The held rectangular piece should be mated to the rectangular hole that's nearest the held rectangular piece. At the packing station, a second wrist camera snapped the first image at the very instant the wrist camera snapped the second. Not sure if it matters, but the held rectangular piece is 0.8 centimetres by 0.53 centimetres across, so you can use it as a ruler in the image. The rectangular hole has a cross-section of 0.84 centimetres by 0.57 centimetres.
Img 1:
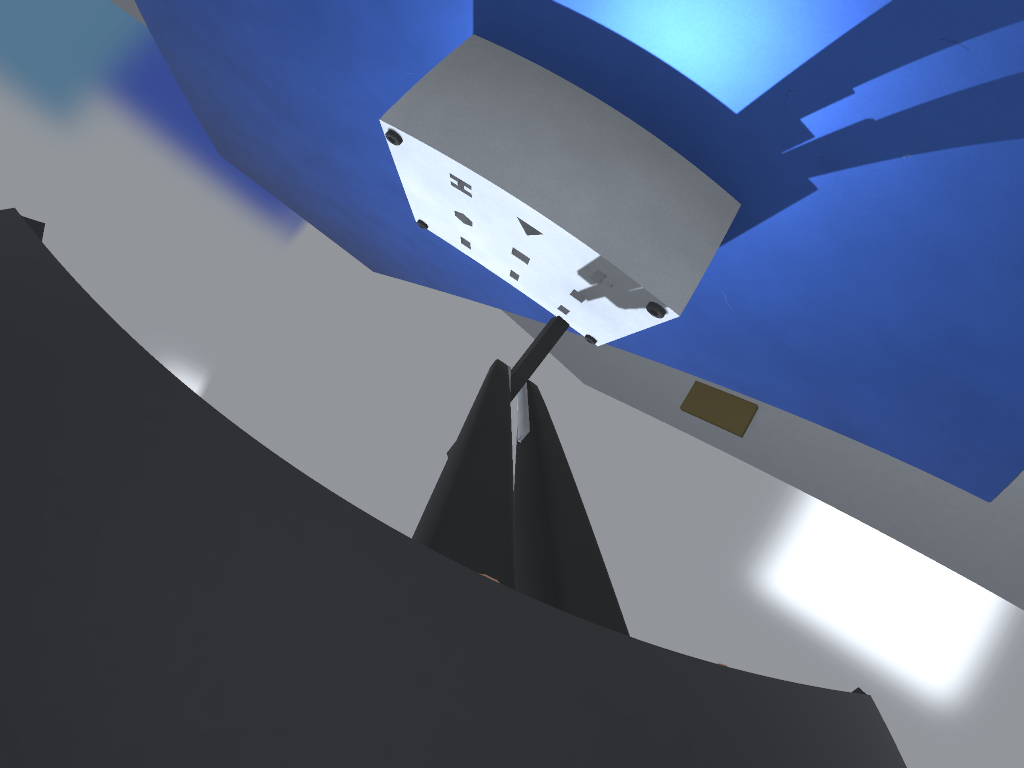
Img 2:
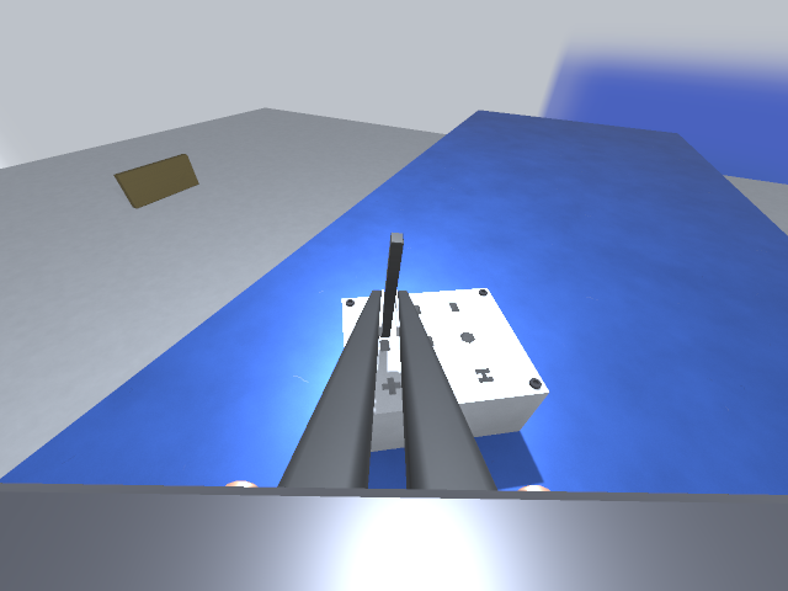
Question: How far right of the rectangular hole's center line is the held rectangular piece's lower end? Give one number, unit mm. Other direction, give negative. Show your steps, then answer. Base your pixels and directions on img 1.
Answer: Tip at [561, 320], rectangular hole at [578, 296]
Gap along the axis ≈ 11.4 mm
Pushed straight in, it lands at [578, 296]
Its miss has a component of 0.0 px left
Scale that way ≈ 2.74 px/mm
Offset = 0.0 / 2.74 = 0.0 mm
=> 0.0

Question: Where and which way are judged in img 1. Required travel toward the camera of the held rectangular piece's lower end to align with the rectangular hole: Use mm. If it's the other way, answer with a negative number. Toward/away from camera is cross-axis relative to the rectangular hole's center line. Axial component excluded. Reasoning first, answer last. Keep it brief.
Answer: Img 1: tip at [561, 320], rectangular hole at [578, 296]
Img 2: tip at [385, 332], rectangular hole at [384, 345]
Let g be the gap along the axis, d the offset away from img 1's camera, and s the offset to the right in img 1
s ≈ 0.0 mm
In img 1 it looks 10.8 mm out along the axis: 0.95 g + 0.31 d = 10.8
In img 2 it looks 7.1 mm out along the axis: 0.62 g + 0.76 d - 0.18 s = 7.1
Solving: g = 11.3 mm, d = 0.1 mm
=> 0.1

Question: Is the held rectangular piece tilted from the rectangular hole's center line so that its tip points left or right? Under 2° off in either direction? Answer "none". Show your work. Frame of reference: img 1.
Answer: Tip at [561, 320]
20 mm back along its center line: [527, 364]
If it were straight, that would be at [529, 366]
The difference has a component of 3.0 px left
At about 2.84 px/mm, that's 3.0 / 2.84 = 1.1 mm
Its tail end leans asin(1.1 / 20) = 3° that way, so its tip points right
=> Right

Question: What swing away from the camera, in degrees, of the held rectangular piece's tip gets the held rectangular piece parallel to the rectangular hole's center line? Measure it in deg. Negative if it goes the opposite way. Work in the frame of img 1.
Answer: -2
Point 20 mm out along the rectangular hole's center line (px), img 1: [547, 340]
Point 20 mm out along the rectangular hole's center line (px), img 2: [385, 322]
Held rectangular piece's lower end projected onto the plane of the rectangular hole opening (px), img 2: [384, 345]
